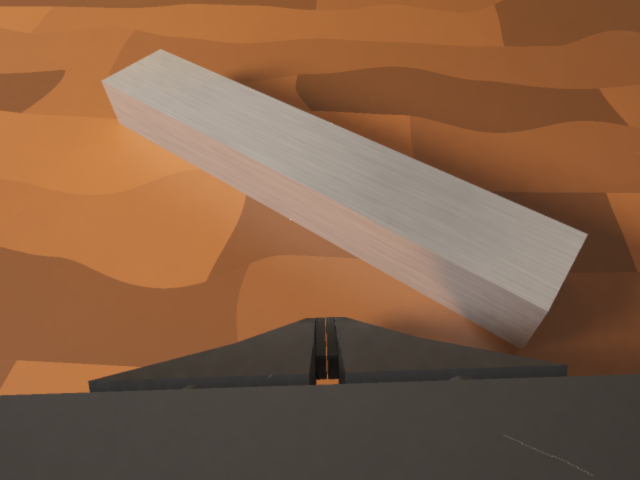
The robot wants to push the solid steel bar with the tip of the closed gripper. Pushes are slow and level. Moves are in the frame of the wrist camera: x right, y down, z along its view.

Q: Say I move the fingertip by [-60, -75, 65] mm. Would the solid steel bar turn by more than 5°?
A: Yes.
